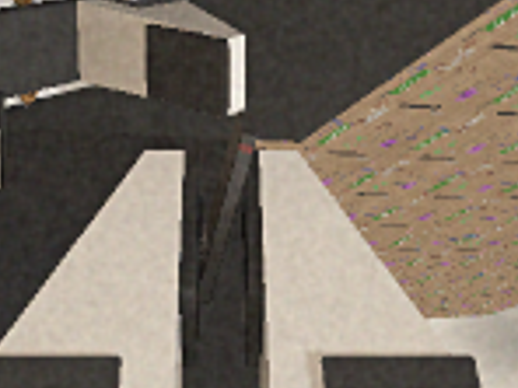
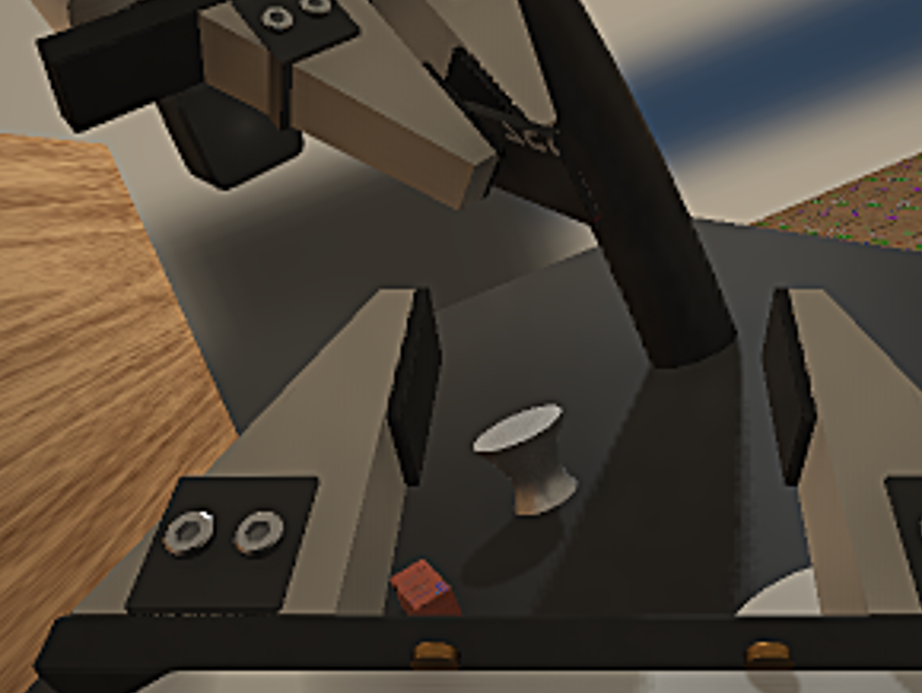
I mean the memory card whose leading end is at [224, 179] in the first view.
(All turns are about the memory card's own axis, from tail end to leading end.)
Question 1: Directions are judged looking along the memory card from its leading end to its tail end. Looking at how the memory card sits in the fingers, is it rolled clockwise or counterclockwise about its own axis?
Counterclockwise

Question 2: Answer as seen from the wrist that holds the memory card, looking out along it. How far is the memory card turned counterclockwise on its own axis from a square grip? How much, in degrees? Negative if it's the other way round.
-15.7

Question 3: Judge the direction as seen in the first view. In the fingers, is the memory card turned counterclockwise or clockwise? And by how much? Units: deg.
Clockwise, 15.7 deg

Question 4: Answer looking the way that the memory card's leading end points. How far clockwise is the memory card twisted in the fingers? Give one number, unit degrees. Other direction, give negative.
15.7
